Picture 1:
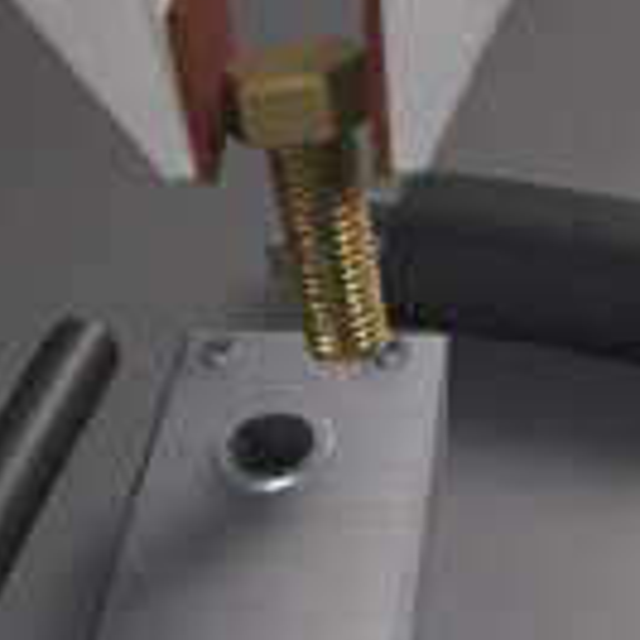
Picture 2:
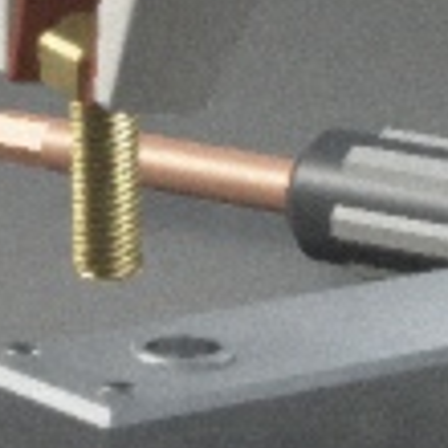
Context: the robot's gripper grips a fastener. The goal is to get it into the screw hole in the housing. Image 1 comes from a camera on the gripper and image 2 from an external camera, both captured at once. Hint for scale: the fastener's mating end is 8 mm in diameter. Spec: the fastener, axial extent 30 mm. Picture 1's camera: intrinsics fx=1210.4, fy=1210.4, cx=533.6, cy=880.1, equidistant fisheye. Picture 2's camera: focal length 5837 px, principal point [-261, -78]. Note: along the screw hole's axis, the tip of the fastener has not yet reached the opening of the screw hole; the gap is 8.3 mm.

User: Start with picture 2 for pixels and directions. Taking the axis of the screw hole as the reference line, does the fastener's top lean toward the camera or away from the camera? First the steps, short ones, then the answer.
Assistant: If it were straight, the fastener would be seen about 75° from end-on
It's seen about 65° from end-on
Its top leans 75 - 65 = 10° toward the camera, so its leading end points away from the camera
Answer: toward
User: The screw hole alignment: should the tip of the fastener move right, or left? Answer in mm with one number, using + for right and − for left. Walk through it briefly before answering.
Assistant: Leading end at [108, 268], screw hole at [182, 347]
Gap along the axis ≈ 8.3 mm
Pushed straight in, it lands at [107, 339]
Its miss has a component of 75.3 px left
Scale that way ≈ 8.77 px/mm
Offset = 75.3 / 8.77 = 8.6 mm
Answer: 8.6
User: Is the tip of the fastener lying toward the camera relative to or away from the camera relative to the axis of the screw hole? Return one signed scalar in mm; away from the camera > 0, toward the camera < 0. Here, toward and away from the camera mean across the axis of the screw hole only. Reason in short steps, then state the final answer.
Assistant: Picture 2: leading end at [108, 268], screw hole at [182, 347]
Picture 1: leading end at [347, 345], screw hole at [271, 442]
Let g be the gap along the axis, d the offset away from picture 2's camera, and s the offset to the right in picture 2
s ≈ -8.6 mm
In picture 2 it looks 8.8 mm out along the axis: 0.96 g + 0.27 d = 8.8
In picture 1 it looks 8.1 mm out along the axis: 0.73 g - 0.54 d - 0.41 s = 8.1
Solving: g = 8.4 mm, d = 2.8 mm
Answer: 2.8
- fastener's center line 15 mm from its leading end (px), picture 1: [322, 207]
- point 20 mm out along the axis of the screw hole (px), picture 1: [247, 279]
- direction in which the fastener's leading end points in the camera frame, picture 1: [0.06, 0.55, 0.83]
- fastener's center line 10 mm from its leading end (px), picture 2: [106, 188]
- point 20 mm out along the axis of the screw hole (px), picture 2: [185, 176]
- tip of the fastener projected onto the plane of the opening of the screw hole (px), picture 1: [352, 408]
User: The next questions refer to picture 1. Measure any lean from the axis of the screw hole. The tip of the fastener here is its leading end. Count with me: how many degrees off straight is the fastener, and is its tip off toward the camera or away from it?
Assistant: 9 degrees, toward the camera.
